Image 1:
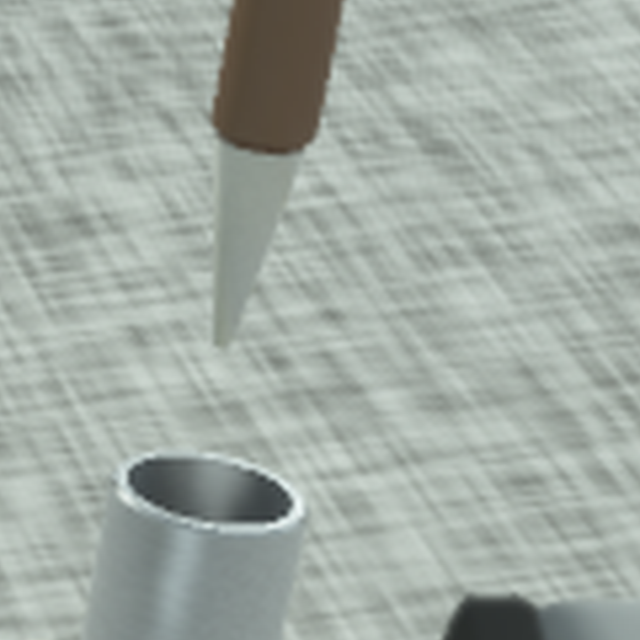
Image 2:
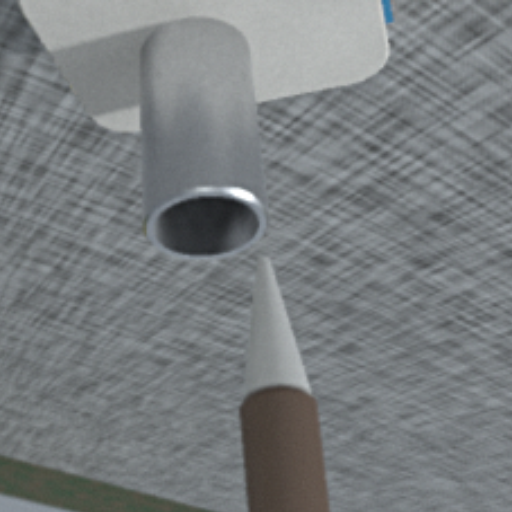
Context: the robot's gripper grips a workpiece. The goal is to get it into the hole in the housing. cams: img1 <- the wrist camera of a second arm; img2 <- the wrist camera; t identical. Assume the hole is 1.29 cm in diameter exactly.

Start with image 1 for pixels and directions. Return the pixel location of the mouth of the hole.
(209, 489)

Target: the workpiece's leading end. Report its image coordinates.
(221, 345)

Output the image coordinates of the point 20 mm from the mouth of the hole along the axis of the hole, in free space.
(256, 253)

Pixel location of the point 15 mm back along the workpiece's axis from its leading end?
(255, 169)

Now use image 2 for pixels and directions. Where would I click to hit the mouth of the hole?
(206, 227)

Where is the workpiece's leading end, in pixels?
(262, 260)

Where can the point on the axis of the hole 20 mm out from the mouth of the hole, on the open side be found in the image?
(217, 370)

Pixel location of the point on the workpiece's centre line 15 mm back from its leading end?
(275, 377)

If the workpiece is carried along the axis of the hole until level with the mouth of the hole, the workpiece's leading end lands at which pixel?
(256, 197)

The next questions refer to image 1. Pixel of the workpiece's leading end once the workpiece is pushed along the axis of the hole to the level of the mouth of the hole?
(201, 448)

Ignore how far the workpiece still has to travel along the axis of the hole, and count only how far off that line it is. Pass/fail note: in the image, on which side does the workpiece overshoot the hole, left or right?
Left

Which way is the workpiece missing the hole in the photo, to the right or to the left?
It's missing it to the left.

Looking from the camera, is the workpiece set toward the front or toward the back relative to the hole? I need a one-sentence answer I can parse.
It is set toward the back.

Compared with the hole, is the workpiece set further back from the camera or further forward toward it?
Further back

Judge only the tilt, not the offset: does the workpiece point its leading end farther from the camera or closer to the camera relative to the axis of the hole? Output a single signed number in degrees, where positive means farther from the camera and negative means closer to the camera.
0

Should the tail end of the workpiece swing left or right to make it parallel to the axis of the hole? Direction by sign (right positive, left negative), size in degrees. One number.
0
